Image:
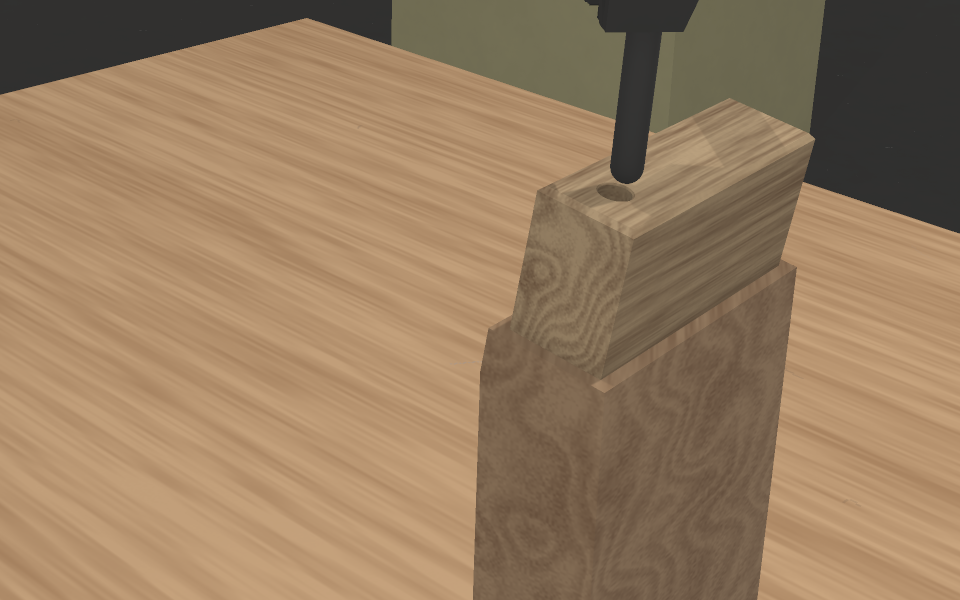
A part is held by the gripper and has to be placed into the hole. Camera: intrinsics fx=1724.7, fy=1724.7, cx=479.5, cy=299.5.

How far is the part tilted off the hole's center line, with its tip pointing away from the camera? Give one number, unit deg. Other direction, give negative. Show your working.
If it were straight, the part would be seen about 64° from end-on
It's seen about 64° from end-on
Its tail end leans 64 - 64 = 0°
Final answer: 0
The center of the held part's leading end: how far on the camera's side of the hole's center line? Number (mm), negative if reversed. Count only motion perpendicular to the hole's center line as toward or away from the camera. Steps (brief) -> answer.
Tip at (625, 181), hole at (615, 191)
Gap along the axis ≈ 1.2 mm
Pushed straight in, it lands at (623, 188)
Its miss has a component of 5.0 px away from the camera
Scale that way ≈ 2.97 px/mm
Offset = 5.0 / 2.97 = 1.7 mm
Final answer: -1.7
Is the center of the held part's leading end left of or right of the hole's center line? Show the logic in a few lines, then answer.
Tip at (625, 181), hole at (615, 191)
Gap along the axis ≈ 1.2 mm
Pushed straight in, it lands at (623, 188)
Its miss has a component of 7.1 px right
Scale that way ≈ 6.6 px/mm
Offset = 7.1 / 6.6 = 1.1 mm
Final answer: right
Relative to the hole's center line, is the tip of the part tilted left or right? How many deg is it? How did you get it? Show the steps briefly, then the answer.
Tip at (625, 181)
20 mm back along its center line: (640, 59)
If it were straight, that would be at (652, 61)
The difference has a component of 12.1 px left
At about 6.87 px/mm, that's 12.1 / 6.87 = 1.8 mm
Its tail end leans asin(1.8 / 20) = 5° that way, so its tip points right
Final answer: right, 5 degrees
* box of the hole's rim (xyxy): [598, 183, 633, 200]
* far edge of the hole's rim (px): (617, 184)
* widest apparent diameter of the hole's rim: 36 px
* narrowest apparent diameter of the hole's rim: 16 px
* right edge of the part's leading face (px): (632, 182)
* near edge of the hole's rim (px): (613, 199)
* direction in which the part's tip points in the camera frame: [-0.07, 0.86, 0.51]
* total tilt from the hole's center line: 5 degrees
